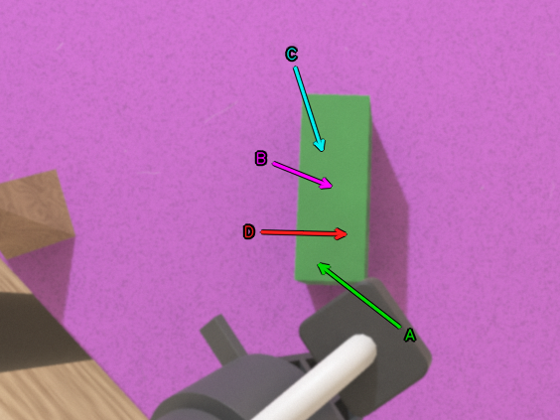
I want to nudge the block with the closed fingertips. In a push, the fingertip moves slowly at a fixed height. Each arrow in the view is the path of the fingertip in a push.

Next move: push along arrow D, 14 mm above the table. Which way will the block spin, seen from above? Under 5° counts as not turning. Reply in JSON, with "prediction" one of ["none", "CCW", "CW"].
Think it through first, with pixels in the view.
The push goes from (262, 232) to (344, 234).
In the view, it goes mostly right.
The center of mass is at (336, 194). Projected to the push's height, it's at (338, 198).
The push's line passes below the center of mass.
Pushing right, below the center of mass, turns it counterclockwise.
Answer: {"prediction": "CCW"}
